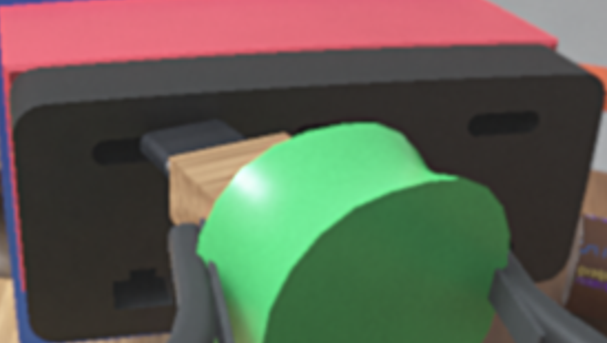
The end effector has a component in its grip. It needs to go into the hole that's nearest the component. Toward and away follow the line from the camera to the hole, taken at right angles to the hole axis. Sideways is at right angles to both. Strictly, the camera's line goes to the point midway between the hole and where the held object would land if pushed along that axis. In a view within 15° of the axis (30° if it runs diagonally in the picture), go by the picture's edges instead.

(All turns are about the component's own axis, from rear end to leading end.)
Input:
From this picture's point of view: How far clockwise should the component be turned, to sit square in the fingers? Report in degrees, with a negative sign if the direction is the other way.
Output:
3.9

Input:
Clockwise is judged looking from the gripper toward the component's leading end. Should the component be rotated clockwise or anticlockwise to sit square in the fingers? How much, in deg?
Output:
3.9° clockwise
